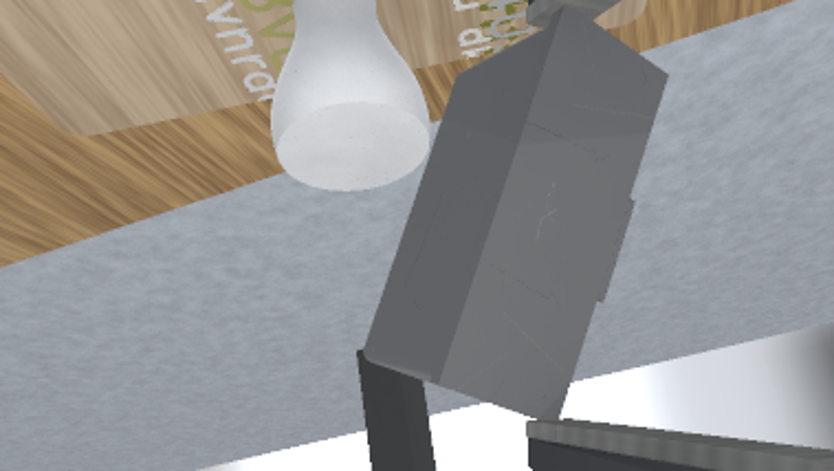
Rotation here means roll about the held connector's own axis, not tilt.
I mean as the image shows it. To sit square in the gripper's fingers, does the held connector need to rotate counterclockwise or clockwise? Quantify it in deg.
counterclockwise, 18°
